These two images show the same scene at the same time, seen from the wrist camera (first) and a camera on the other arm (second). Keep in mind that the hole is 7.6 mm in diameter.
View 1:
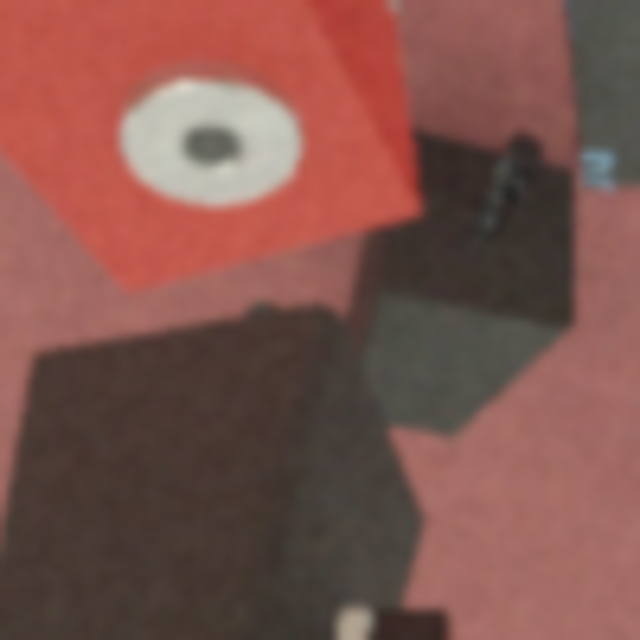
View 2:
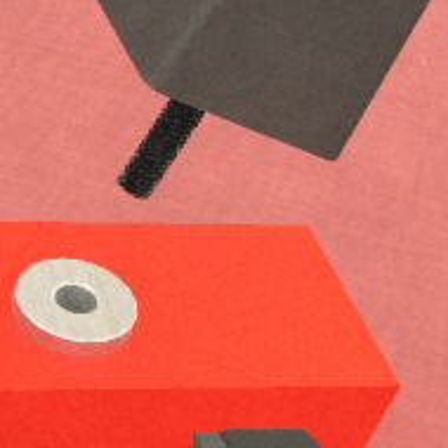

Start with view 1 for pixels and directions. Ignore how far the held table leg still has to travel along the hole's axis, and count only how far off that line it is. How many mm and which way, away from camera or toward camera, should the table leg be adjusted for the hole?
3 mm away from the camera.

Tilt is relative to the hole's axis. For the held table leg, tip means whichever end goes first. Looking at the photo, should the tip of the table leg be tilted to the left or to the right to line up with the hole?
To the left.

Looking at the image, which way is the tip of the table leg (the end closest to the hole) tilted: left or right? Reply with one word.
right

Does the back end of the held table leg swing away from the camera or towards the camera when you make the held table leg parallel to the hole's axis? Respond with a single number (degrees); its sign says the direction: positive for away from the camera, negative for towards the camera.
16

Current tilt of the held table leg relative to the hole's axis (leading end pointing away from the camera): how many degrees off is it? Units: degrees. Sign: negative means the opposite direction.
16
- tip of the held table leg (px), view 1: (268, 320)
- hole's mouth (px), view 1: (212, 148)
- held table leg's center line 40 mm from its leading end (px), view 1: (207, 580)
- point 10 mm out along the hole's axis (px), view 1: (216, 213)
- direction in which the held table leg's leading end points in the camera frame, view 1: [0.01, -0.74, 0.67]
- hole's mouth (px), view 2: (76, 297)
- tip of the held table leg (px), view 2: (132, 188)
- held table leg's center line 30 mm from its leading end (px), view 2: (244, 20)
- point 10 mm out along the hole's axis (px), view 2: (89, 253)
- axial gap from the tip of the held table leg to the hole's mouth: 28 mm
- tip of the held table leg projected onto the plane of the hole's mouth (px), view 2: (90, 321)
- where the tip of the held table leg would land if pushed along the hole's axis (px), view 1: (254, 129)
